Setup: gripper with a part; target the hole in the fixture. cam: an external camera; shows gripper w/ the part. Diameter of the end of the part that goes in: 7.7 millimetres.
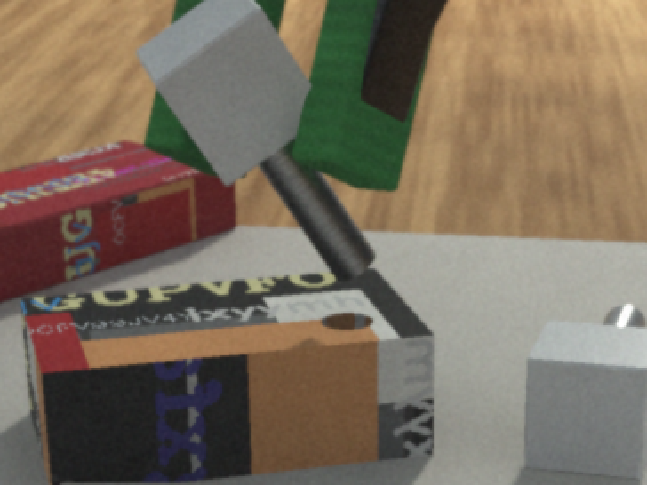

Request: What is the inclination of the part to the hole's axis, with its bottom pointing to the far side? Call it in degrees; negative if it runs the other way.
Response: +13
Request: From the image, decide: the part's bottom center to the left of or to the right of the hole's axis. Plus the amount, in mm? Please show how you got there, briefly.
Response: Bottom at [355, 265], hole at [347, 321]
Gap along the axis ≈ 8.4 mm
Pushed straight in, it lands at [355, 314]
Its miss has a component of 8.6 px right
Scale that way ≈ 6.11 px/mm
Offset = 8.6 / 6.11 = 1.4 mm
So: right, 1.4 mm
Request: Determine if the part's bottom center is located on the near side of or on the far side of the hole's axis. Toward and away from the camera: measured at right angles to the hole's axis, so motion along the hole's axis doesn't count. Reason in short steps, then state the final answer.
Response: Bottom at [355, 265], hole at [347, 321]
Gap along the axis ≈ 8.4 mm
Pushed straight in, it lands at [355, 314]
Its miss has a component of 6.8 px to the far side
Scale that way ≈ 2.0 px/mm
Offset = 6.8 / 2.0 = 3.4 mm
So: far side
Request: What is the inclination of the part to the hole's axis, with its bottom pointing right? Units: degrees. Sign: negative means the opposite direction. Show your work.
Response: Bottom at [355, 265]
30 mm back along its center line: [255, 118]
If it were straight, that would be at [353, 78]
The difference has a component of 98.4 px left
At about 6.48 px/mm, that's 98.4 / 6.48 = 15.2 mm
Its top leans asin(15.2 / 30) = 30° that way, so its bottom points right
So: +30
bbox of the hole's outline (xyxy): [320, 312, 373, 330]
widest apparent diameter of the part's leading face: 47 px
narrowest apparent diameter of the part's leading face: 20 px
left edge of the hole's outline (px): [320, 321]
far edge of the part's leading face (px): [352, 254]
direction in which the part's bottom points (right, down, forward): [0.52, 0.66, 0.54]
